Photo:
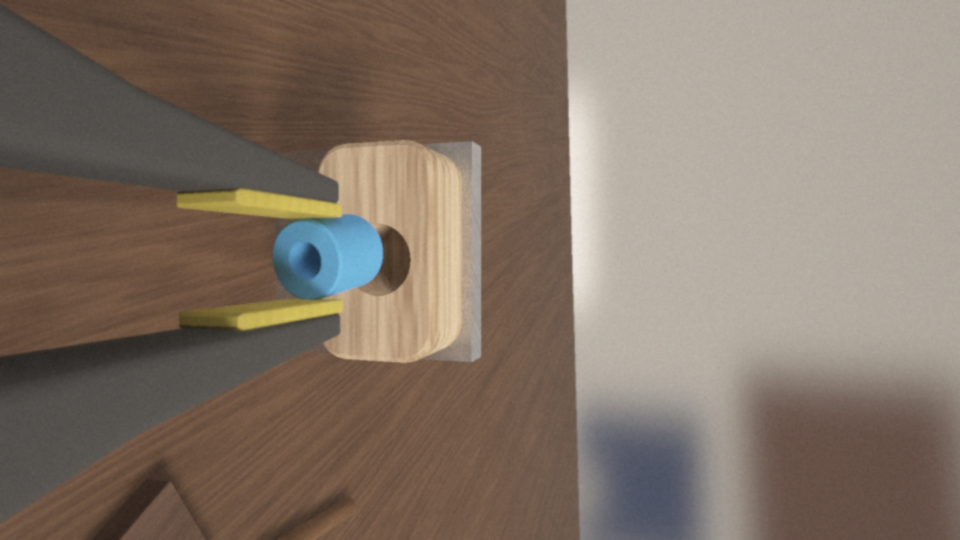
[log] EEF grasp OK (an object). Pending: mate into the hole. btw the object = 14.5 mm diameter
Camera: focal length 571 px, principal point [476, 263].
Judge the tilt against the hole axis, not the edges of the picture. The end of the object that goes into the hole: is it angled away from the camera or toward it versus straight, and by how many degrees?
Toward the camera, 3°
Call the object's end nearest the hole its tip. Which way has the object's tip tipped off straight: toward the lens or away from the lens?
Toward the lens, by 3°.
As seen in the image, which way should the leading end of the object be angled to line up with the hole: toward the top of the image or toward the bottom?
bottom
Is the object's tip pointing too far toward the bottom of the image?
No
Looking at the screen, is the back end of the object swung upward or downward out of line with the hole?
downward
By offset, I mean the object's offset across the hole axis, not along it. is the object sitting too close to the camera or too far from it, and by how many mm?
too close to the camera, 4 mm
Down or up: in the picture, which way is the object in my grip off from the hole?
up
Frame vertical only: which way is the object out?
Toward the top
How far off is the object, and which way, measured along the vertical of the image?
2 mm toward the top
